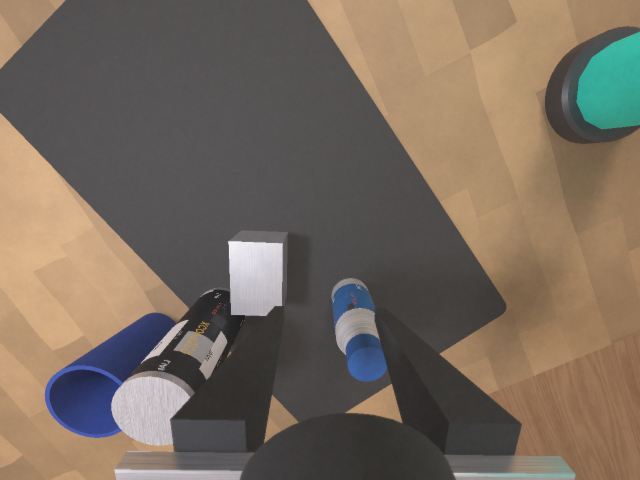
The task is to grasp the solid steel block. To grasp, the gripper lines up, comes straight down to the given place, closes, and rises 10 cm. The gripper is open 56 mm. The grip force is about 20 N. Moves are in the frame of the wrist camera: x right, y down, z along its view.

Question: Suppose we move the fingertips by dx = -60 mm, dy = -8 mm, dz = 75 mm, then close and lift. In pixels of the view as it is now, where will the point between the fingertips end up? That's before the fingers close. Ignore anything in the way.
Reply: [258, 281]

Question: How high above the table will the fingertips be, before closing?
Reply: 47 mm

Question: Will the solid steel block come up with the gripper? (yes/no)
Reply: no
